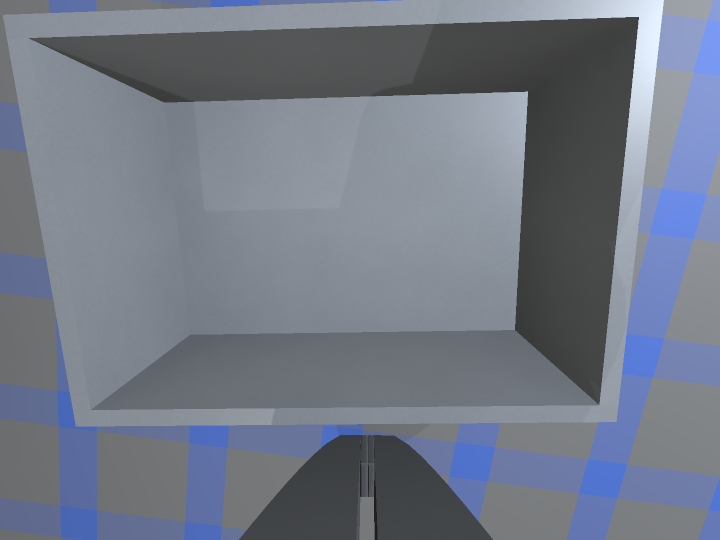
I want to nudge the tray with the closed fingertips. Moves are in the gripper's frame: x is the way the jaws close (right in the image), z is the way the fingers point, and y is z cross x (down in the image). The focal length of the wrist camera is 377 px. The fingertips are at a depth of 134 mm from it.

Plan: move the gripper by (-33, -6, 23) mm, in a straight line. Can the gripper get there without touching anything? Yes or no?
No

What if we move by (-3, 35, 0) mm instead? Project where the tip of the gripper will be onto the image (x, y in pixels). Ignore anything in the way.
(360, 532)

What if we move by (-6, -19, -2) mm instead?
(348, 403)
